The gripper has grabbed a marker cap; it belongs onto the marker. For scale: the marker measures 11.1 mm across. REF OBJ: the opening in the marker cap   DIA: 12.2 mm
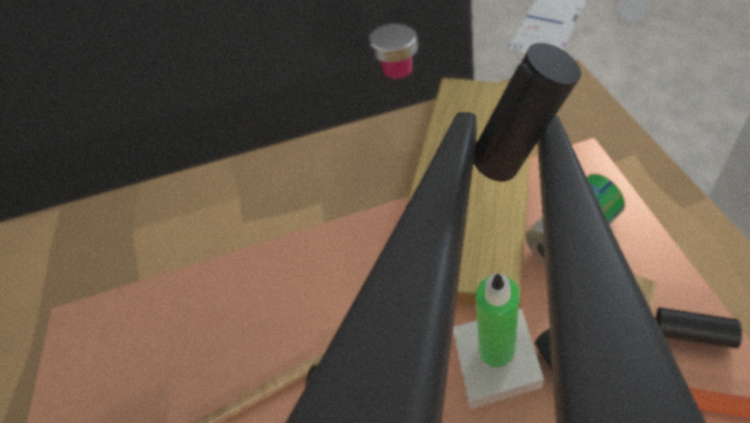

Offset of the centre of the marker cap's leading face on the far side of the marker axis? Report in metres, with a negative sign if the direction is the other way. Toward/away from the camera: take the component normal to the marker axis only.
+0.002
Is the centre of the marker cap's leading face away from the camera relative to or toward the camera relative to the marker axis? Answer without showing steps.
away
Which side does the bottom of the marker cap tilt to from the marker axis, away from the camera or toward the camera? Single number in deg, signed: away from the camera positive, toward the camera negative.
+1
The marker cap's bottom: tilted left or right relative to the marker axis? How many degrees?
left, 21 deg
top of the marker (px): (497, 277)
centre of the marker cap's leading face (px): (494, 162)
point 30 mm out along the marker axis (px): (498, 236)
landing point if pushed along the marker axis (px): (494, 272)
